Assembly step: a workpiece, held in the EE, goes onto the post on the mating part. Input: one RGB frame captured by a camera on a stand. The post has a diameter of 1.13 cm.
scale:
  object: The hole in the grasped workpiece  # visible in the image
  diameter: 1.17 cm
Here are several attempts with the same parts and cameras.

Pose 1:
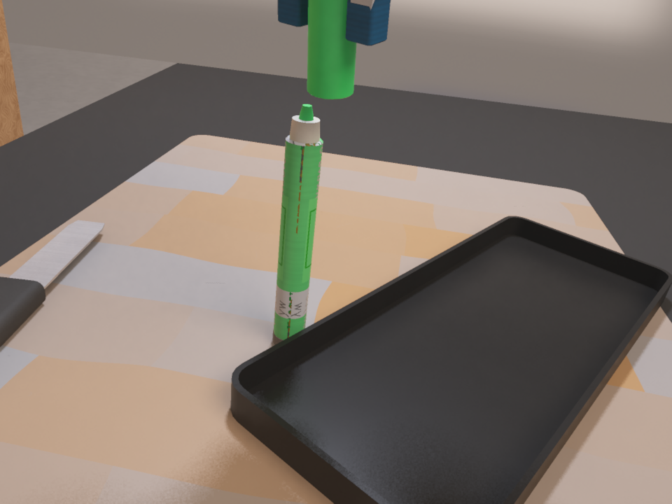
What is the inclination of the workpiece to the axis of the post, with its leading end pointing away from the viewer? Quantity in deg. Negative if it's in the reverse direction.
9
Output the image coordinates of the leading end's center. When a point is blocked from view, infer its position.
(330, 91)
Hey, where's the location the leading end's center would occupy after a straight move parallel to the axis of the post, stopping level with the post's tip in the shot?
(327, 115)
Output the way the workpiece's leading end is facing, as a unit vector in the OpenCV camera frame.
[-0.04, 0.80, 0.59]

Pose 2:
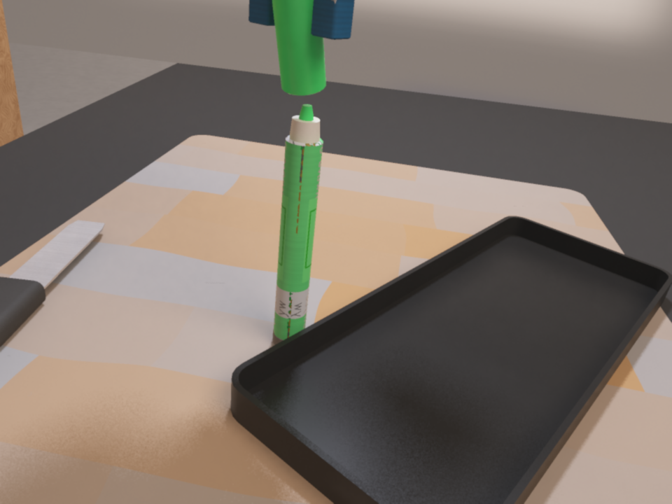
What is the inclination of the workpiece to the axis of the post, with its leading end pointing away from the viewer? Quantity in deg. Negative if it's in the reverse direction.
13
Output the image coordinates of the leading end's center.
(303, 86)
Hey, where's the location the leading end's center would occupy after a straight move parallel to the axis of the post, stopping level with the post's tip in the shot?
(302, 106)
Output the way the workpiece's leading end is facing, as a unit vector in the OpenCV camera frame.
[0.04, 0.76, 0.65]

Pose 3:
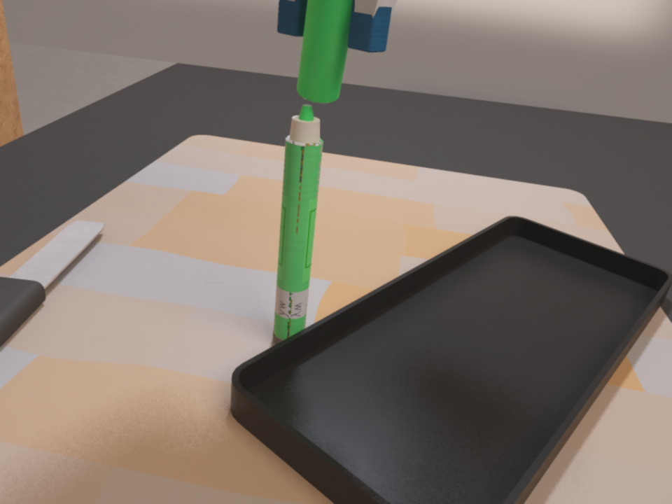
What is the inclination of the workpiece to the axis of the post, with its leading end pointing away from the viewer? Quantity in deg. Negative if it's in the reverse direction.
17
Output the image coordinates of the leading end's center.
(318, 92)
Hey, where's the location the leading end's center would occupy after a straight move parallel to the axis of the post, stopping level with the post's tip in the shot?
(316, 104)
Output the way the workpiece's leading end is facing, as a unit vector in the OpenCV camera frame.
[-0.16, 0.70, 0.70]

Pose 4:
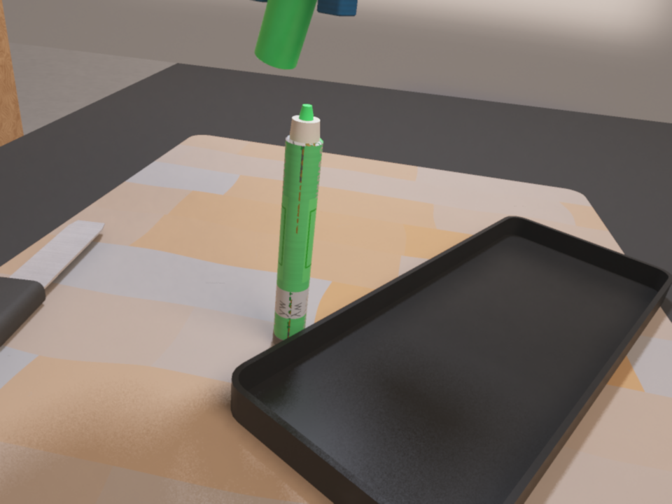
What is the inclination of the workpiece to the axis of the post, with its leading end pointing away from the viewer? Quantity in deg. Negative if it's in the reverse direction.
13
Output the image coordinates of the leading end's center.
(275, 59)
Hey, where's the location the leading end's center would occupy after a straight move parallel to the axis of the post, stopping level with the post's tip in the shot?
(273, 98)
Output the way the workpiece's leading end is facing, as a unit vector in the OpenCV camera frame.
[-0.34, 0.72, 0.60]

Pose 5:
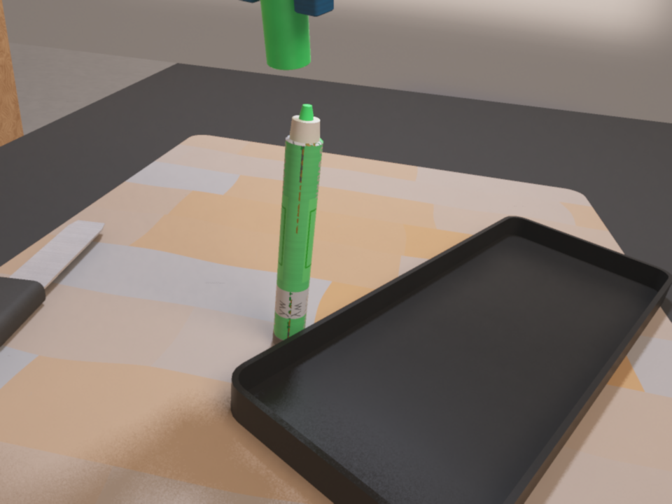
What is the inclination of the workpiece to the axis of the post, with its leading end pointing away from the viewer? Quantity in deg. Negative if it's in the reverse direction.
11
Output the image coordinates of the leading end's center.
(288, 62)
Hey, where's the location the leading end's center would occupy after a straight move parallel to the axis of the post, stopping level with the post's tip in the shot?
(286, 101)
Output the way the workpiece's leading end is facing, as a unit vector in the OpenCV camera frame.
[0.03, 0.77, 0.63]

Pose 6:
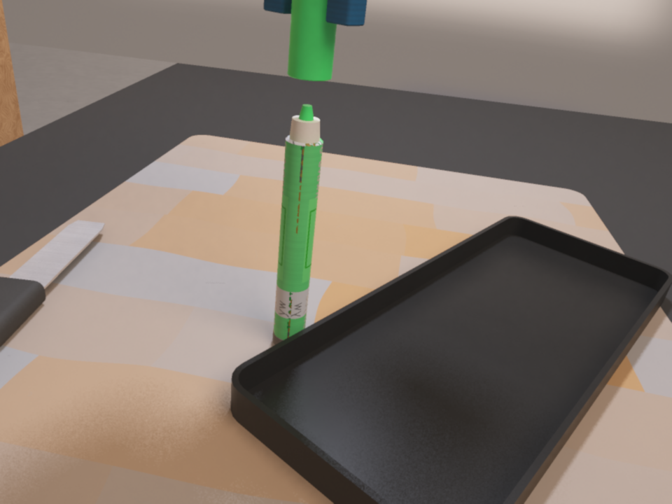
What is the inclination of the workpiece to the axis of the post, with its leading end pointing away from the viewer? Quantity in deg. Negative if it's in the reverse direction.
0
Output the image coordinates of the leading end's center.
(309, 76)
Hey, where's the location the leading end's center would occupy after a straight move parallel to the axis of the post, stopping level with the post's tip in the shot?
(307, 105)
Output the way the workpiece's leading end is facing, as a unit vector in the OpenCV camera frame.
[-0.10, 0.88, 0.46]

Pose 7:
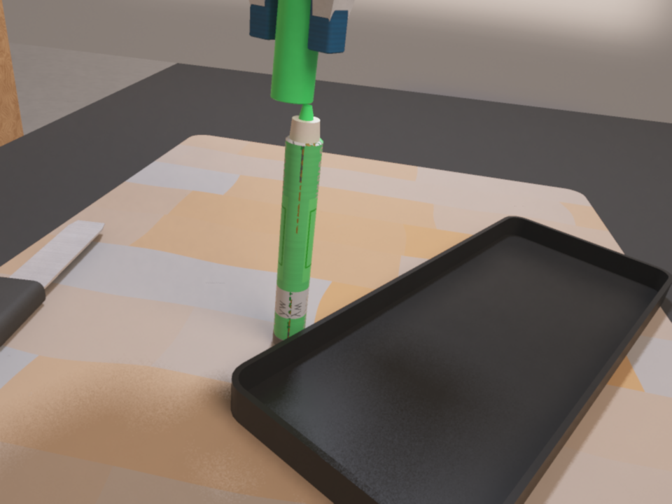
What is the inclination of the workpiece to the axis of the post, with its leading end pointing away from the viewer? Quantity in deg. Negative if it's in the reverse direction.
-2
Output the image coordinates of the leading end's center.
(291, 99)
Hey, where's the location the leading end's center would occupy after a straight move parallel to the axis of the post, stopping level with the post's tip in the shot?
(291, 100)
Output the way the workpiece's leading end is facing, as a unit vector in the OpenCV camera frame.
[-0.13, 0.89, 0.43]

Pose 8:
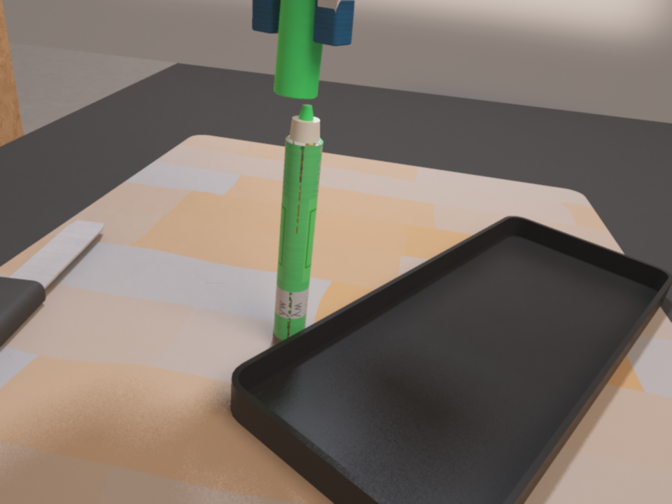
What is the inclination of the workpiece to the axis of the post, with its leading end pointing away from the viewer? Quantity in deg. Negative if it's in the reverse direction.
0
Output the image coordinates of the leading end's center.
(295, 93)
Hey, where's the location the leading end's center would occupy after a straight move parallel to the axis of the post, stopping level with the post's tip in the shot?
(294, 104)
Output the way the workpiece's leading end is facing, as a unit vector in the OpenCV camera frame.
[-0.13, 0.88, 0.46]
